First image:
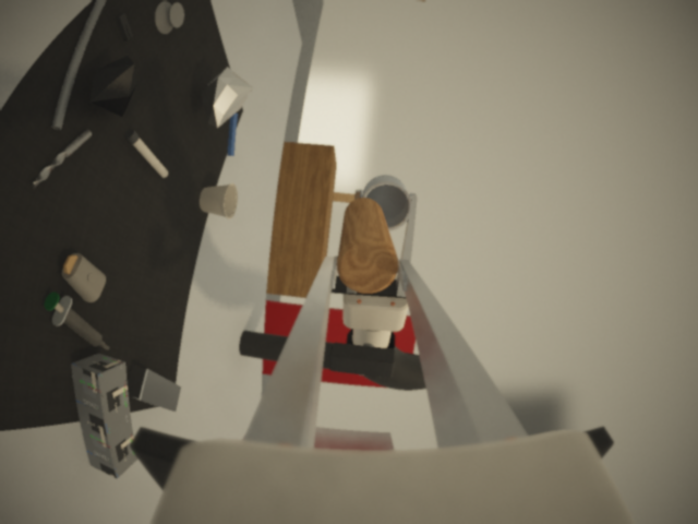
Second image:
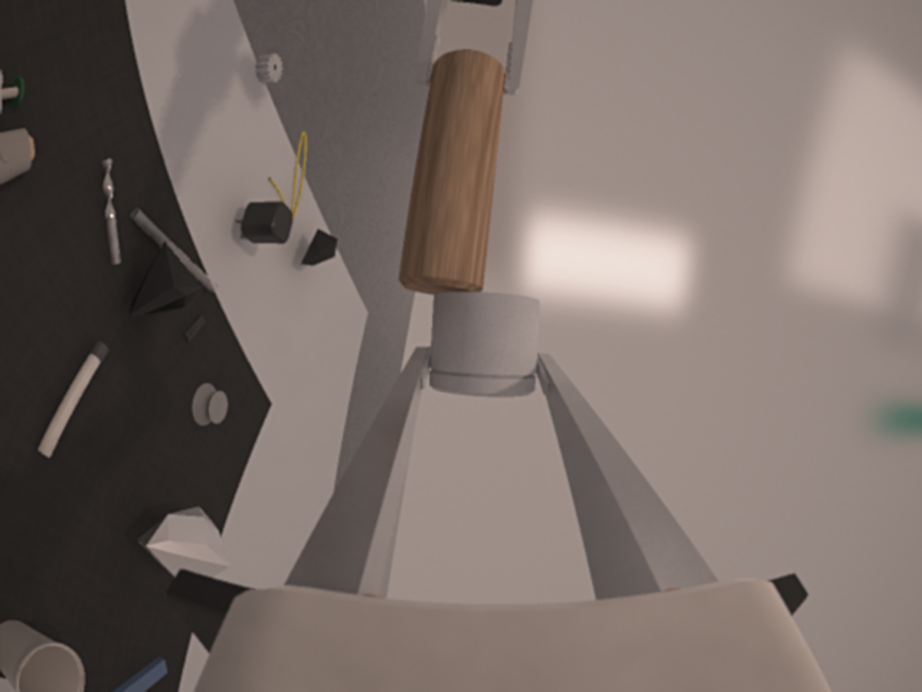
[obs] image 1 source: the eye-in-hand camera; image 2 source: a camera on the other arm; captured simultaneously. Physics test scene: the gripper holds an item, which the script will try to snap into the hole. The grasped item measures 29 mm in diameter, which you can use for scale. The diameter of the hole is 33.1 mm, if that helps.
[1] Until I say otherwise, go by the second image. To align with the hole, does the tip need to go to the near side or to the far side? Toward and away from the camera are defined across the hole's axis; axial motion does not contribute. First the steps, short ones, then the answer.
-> The second image: tip at [440, 290], hole at [486, 298]
The first image: tip at [363, 216], hole at [386, 206]
Let g be the gap along the axis, d the offset away from the second image's camera, and s the offset to the right in the second image
s ≈ -16.3 mm
In the second image it looks 1.9 mm out along the axis: 0.99 g - 0.1 d - 0.01 s = 1.9
In the first image it looks 5.1 mm out along the axis: 0.25 g - 0.95 d + 0.18 s = 5.1
Solving: g = 0.9 mm, d = -8.2 mm
So: far side

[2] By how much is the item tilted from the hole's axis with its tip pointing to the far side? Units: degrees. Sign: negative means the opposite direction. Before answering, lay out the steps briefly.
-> Tip at [440, 290]
50 mm back along its center line: [457, 158]
If it were straight, that would be at [448, 155]
The difference has a component of 2.1 px to the far side
At about 1.14 px/mm, that's 2.1 / 1.14 = 1.8 mm
Its tail end leans asin(1.8 / 50) = 2° that way, so its tip points to the near side
So: -2

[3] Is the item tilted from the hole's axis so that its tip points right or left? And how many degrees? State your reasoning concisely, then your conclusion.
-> Tip at [440, 290]
50 mm back along its center line: [457, 158]
If it were straight, that would be at [448, 155]
The difference has a component of 8.5 px right
At about 2.76 px/mm, that's 8.5 / 2.76 = 3.1 mm
Its tail end leans asin(3.1 / 50) = 4° that way, so its tip points left
So: left, 4°
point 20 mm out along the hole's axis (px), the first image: [387, 214]
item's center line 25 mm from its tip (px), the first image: [364, 225]
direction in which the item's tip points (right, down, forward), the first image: [0.02, -0.39, 0.92]
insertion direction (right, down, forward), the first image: [0.09, -0.42, 0.90]
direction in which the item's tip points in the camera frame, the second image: [-0.11, 0.99, -0.03]
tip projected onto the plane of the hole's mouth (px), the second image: [439, 293]
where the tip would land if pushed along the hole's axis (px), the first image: [363, 215]

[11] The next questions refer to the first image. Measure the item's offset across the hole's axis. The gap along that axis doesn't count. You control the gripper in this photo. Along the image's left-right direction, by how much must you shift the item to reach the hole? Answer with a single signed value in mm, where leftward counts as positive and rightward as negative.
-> -16.6 mm

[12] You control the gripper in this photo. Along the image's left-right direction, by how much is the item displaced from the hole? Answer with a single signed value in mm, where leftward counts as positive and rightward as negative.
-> +16.6 mm

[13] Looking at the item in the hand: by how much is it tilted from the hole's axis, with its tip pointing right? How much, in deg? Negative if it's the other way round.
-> -4

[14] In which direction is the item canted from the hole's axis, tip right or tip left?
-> left
